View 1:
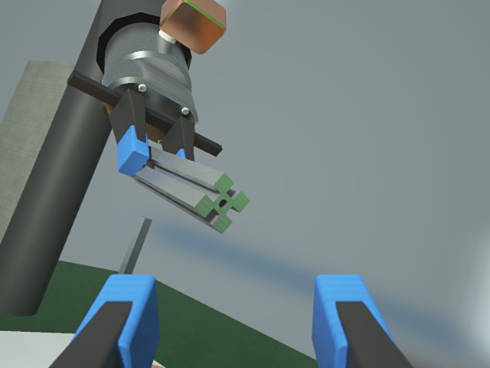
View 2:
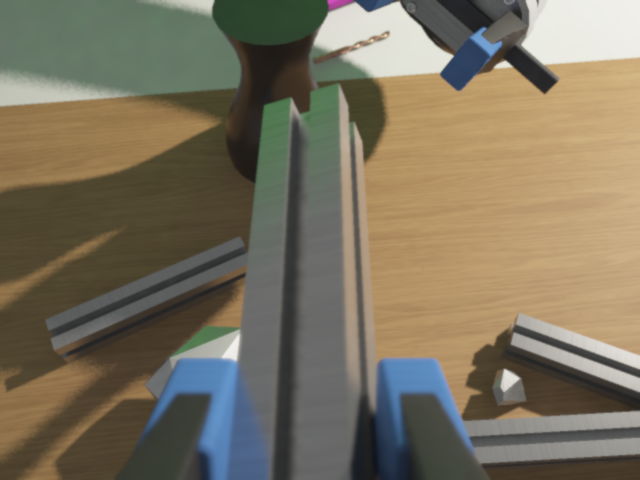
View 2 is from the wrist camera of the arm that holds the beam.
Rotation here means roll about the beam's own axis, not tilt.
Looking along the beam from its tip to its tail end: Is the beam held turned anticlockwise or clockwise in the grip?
Clockwise
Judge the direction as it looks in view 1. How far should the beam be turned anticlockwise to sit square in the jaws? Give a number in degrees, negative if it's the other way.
19.8
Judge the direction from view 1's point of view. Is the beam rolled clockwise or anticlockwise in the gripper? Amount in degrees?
Clockwise, 19.8°
